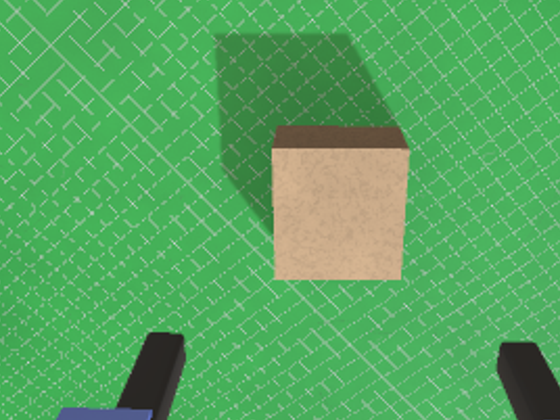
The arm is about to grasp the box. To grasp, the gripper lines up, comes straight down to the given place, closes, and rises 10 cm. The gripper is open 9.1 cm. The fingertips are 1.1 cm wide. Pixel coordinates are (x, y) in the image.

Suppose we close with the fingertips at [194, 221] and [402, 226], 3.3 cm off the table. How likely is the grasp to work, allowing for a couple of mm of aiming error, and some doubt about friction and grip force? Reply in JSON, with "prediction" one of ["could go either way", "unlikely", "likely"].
{"prediction": "could go either way"}
